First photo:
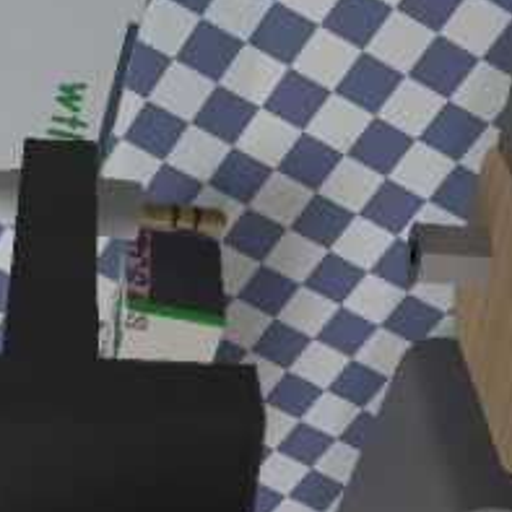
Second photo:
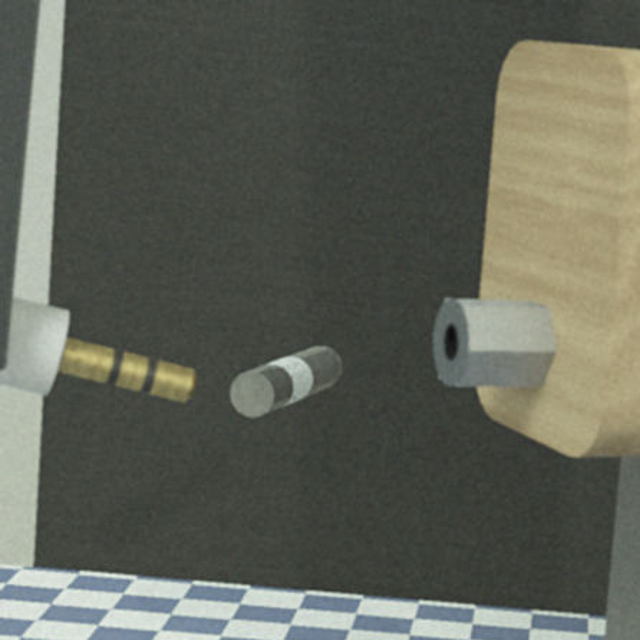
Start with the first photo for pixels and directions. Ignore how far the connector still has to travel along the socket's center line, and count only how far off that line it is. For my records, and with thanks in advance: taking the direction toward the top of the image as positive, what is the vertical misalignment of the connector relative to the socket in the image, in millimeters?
+2.7 mm

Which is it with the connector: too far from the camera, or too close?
Too far from the camera, 4.2 mm.

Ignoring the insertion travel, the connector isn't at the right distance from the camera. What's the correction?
Bring it closer to the camera.

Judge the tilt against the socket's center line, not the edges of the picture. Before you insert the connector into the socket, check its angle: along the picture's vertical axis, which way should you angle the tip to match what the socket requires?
Up

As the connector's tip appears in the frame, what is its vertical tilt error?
Tip tilted down

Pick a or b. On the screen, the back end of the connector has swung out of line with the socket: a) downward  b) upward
b

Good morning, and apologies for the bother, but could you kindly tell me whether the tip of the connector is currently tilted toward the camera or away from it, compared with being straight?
Away

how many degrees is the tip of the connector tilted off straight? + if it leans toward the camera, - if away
-15°
